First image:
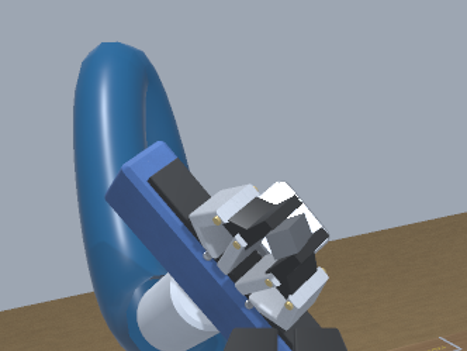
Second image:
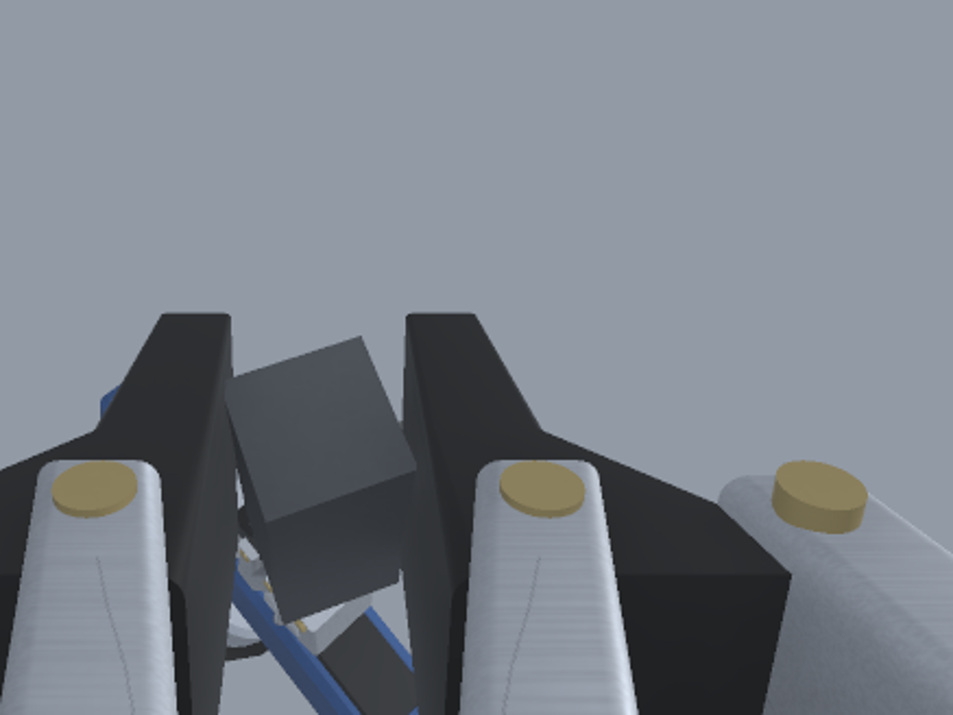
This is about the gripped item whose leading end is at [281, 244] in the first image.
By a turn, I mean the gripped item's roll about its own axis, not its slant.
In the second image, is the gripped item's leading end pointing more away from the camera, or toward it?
away
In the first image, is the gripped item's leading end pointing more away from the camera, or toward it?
toward
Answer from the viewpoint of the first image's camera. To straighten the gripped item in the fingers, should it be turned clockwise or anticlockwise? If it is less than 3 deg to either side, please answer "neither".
anticlockwise
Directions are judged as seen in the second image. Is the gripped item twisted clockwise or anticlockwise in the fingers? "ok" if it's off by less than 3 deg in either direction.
anticlockwise
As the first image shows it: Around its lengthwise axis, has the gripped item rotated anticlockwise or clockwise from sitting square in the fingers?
clockwise
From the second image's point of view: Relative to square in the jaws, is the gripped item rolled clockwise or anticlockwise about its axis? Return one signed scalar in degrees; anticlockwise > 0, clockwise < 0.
20
